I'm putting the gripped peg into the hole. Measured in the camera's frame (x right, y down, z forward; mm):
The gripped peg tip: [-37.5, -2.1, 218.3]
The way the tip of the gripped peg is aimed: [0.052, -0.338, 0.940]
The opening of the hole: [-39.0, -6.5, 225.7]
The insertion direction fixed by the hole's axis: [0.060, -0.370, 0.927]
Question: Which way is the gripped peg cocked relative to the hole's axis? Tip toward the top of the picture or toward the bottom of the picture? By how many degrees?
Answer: Down, 2 degrees

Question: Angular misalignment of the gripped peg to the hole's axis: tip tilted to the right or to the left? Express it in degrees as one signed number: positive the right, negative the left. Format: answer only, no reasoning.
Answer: 0

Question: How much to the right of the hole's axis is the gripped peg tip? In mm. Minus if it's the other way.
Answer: 2.1

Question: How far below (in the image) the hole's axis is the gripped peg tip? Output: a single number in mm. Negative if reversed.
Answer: 1.3
